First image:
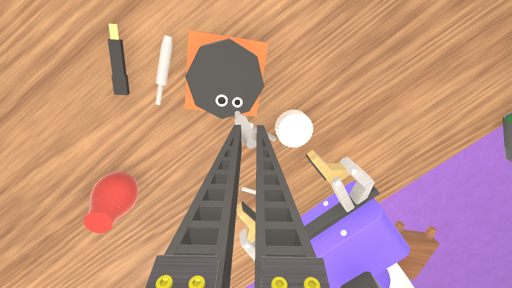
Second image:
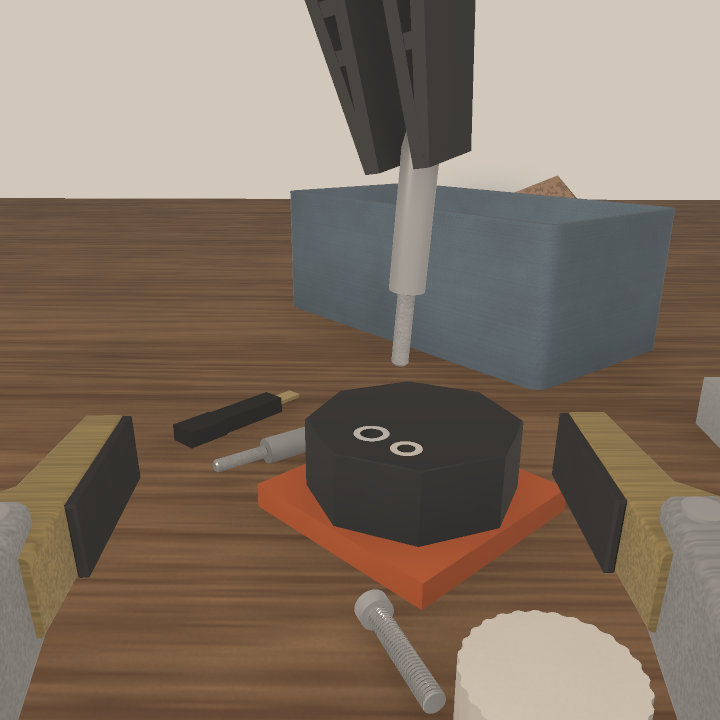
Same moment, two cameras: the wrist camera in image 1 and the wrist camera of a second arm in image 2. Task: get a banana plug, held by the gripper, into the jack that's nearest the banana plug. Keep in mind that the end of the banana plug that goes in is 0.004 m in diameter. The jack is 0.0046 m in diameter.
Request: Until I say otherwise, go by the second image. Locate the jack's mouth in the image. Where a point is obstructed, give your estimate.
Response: (406, 448)
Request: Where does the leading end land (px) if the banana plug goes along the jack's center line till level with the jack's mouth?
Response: (397, 449)
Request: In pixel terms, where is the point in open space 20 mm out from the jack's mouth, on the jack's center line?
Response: (408, 372)
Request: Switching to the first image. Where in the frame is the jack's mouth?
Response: (237, 102)
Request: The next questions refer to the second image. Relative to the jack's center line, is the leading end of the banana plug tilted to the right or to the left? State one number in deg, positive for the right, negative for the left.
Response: -4
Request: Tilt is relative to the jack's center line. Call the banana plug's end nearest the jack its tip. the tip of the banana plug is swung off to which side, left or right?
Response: left
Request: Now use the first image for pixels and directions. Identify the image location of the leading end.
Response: (237, 113)
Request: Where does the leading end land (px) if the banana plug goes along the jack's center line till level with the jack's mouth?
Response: (235, 104)
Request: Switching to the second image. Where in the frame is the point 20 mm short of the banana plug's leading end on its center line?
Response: (407, 281)
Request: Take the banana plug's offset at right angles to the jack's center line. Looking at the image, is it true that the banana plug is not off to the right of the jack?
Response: Yes
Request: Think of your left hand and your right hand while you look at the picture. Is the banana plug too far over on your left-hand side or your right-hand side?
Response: It's too far over on the left-hand side.
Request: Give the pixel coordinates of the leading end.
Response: (399, 364)
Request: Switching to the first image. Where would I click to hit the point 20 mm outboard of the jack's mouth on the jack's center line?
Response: (239, 109)
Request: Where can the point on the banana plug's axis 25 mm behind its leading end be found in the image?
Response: (242, 124)
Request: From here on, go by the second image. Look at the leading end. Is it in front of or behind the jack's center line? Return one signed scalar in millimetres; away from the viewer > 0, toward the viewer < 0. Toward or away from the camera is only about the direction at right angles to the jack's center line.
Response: -1
